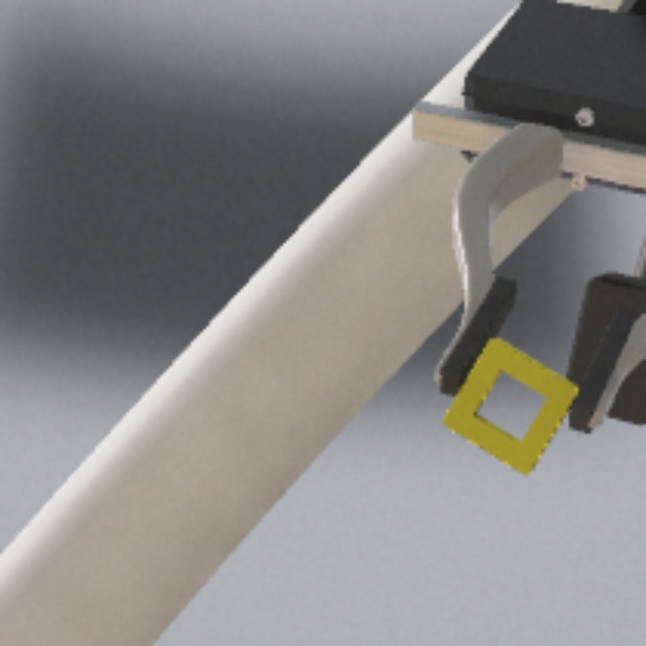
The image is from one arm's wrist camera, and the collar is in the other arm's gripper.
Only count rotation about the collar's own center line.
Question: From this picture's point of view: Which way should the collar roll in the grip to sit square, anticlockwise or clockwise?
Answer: Anticlockwise
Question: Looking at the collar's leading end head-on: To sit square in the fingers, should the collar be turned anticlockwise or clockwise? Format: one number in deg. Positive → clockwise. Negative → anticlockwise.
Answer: -17
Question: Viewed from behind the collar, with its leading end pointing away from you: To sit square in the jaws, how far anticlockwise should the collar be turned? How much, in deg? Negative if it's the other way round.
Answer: -17
